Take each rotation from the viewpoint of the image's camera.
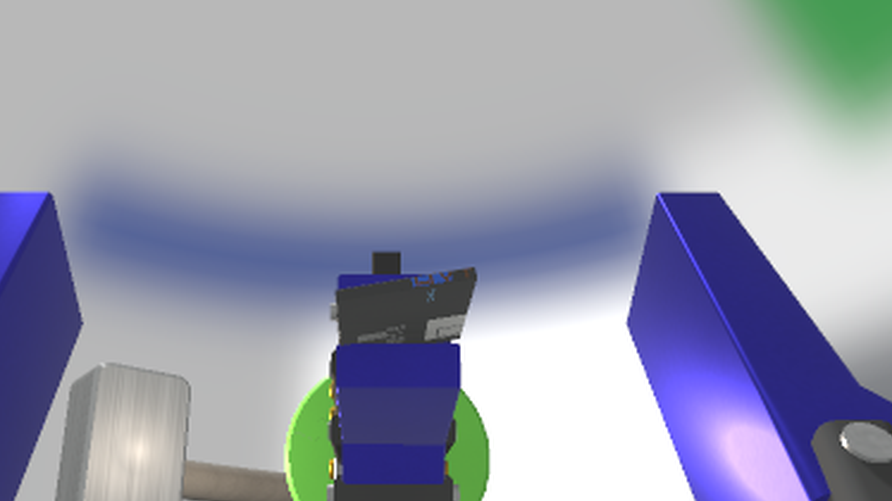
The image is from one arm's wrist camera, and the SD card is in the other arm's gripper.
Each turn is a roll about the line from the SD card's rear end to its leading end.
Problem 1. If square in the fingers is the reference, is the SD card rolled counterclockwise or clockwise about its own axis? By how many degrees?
10° counterclockwise
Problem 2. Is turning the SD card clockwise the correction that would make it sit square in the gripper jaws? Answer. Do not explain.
Yes
